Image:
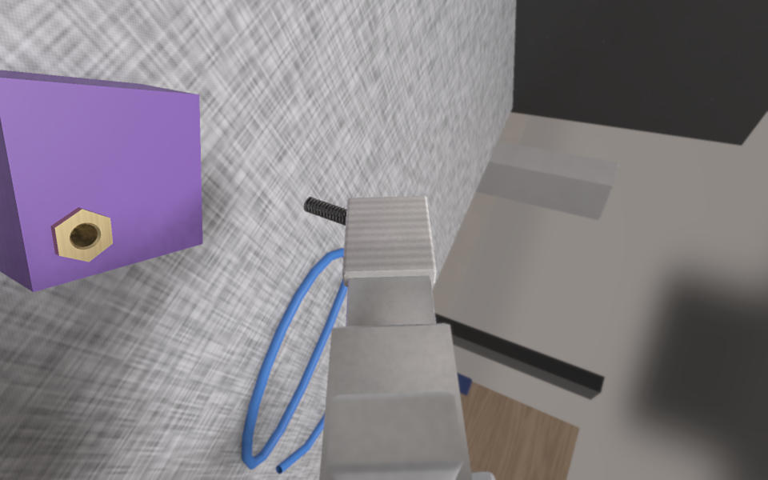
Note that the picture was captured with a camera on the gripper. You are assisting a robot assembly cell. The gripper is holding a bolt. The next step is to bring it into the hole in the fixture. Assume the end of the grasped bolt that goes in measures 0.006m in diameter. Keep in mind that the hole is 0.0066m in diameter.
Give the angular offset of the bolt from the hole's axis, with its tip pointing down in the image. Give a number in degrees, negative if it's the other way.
-2
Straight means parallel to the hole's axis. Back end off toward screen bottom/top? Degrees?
Toward screen bottom, 2°
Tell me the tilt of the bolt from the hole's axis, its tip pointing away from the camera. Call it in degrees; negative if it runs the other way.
-4
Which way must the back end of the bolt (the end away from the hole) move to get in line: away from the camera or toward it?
Toward it
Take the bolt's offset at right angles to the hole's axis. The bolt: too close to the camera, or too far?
Too far
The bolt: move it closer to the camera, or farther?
Closer
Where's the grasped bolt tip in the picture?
(307,204)
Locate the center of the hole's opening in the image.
(85,236)
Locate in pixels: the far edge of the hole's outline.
(97,238)
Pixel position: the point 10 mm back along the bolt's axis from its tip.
(330,212)
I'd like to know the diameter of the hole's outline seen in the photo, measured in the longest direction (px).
27
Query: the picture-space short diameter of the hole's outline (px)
22
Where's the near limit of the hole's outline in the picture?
(73,233)
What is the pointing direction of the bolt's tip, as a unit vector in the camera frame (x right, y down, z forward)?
[-0.89, -0.32, 0.34]
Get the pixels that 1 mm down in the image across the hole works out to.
3.7
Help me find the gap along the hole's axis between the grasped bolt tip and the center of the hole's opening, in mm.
30
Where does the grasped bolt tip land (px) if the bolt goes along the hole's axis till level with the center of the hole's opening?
(247,186)
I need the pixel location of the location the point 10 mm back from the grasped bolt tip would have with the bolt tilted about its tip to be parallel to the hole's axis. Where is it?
(330,210)
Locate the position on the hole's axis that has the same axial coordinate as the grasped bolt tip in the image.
(155,268)
